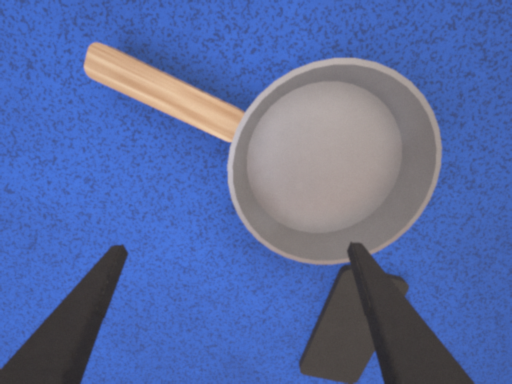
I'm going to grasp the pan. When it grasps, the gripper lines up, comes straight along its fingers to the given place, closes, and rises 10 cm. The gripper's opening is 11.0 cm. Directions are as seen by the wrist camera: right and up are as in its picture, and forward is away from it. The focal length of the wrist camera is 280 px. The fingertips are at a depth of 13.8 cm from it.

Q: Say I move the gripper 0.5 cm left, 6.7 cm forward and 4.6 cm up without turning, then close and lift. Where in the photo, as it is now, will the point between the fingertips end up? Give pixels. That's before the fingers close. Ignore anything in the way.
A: (236, 166)

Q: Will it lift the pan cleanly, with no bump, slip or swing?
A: No.

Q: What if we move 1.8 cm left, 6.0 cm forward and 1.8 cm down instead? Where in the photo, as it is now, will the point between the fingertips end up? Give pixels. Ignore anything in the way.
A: (217, 256)

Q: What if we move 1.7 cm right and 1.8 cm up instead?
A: (271, 211)

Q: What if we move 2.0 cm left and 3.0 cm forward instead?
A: (206, 237)

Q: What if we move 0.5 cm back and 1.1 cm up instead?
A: (236, 226)

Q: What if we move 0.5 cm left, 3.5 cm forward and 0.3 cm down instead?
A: (232, 240)

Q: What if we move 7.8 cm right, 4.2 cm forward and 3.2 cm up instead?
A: (362, 185)

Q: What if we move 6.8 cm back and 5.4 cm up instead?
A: (218, 86)

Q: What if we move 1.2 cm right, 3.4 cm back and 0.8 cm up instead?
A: (263, 243)
